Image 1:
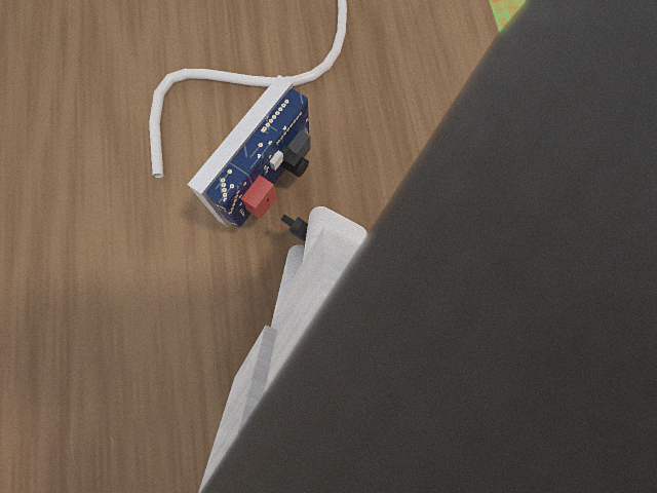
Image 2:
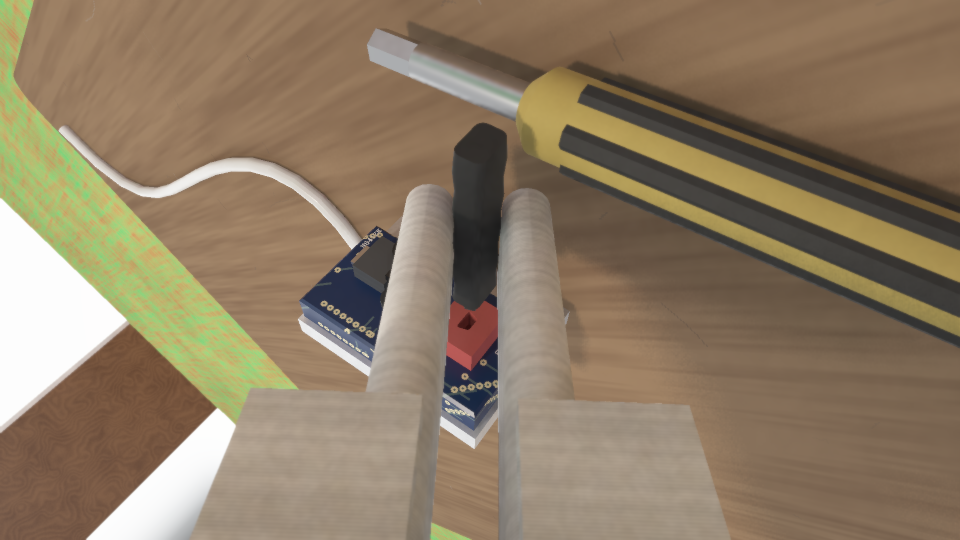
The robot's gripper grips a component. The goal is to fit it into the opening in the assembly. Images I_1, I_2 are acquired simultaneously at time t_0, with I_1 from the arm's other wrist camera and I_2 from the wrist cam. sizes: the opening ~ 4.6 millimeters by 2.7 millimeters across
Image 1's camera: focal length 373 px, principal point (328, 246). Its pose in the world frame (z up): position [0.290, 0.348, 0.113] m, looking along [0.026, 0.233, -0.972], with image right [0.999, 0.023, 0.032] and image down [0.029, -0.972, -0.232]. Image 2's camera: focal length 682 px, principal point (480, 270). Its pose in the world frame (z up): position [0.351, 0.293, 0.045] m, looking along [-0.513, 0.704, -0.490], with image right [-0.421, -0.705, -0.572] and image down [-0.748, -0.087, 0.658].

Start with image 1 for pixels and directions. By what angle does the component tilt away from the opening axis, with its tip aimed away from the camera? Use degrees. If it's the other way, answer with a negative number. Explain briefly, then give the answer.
If it were straight, the component would be seen about 76° from end-on
It's seen about 76° from end-on
Its rear end leans 76 - 76 = 0°
=> 0
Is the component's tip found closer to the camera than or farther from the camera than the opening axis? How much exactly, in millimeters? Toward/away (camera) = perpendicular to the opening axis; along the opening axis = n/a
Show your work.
Image 1: tip at (283, 217), opening at (266, 202)
Image 2: tip at (474, 304), opening at (468, 321)
Let g be the gap along the axis, d the offset away from image 1's camera, and s the offset downward in image 1
s ≈ 1.4 mm
In image 1 it looks 7.8 mm out along the axis: 0.95 g + 0.3 d = 7.8
In image 2 it looks 3.6 mm out along the axis: 0.52 g + 0.79 d - 0.32 s = 3.6
Solving: g = 8.3 mm, d = -0.4 mm
=> 0.4 mm closer
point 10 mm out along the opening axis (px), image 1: (289, 217)
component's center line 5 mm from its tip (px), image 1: (294, 225)
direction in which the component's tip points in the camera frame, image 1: [-0.83, -0.55, 0.11]
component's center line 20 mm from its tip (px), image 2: (476, 242)
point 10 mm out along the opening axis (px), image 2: (468, 295)
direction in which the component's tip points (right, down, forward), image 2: [-0.03, 0.58, 0.81]
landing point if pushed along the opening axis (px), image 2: (473, 325)
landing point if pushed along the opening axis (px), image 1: (264, 205)
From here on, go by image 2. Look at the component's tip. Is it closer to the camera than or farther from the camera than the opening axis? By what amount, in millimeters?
0.9 mm closer
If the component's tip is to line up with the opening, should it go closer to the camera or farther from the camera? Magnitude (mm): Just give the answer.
0.9 mm farther
